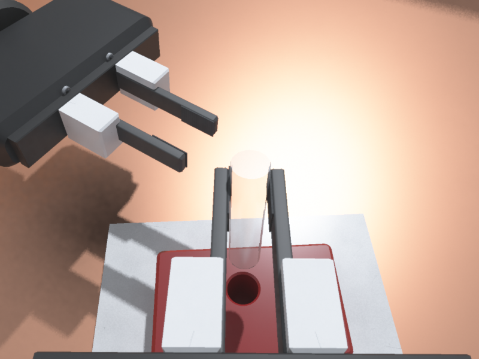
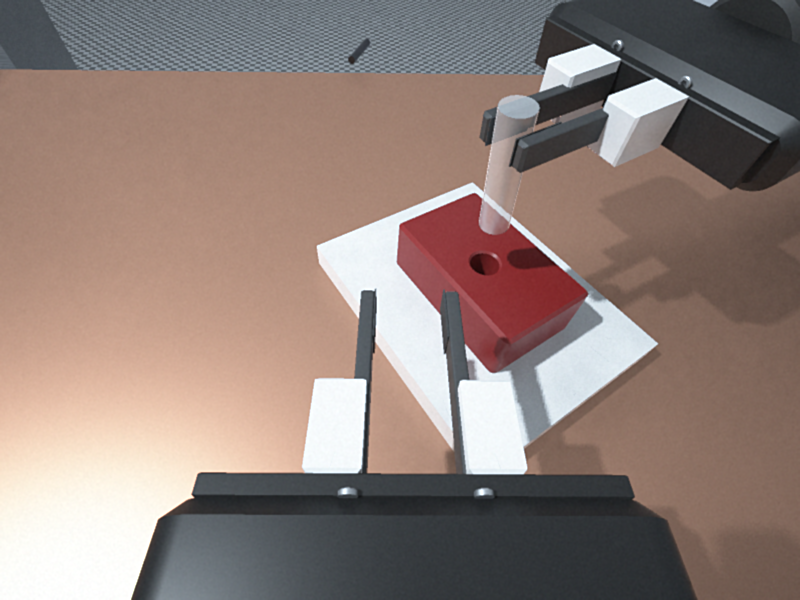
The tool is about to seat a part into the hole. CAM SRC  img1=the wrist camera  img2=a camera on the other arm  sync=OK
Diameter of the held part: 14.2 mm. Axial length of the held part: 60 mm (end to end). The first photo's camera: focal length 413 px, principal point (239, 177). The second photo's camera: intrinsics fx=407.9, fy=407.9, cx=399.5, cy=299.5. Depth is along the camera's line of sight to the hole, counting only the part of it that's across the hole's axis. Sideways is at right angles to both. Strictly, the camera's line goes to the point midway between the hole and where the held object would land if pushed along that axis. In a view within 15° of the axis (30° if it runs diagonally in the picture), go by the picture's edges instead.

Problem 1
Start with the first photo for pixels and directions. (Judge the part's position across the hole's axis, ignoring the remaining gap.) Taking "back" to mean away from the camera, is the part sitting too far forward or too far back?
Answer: too far back

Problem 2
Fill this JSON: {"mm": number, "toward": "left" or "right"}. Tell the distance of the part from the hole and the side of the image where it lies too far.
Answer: {"mm": 0.8, "toward": "left"}

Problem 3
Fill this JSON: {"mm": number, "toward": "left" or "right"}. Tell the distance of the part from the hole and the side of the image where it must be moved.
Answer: {"mm": 0.8, "toward": "right"}

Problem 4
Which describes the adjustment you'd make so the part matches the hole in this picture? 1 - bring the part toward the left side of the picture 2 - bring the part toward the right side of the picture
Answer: 2

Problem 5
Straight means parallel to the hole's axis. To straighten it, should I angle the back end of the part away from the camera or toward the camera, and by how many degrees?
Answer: Toward the camera, 7 degrees
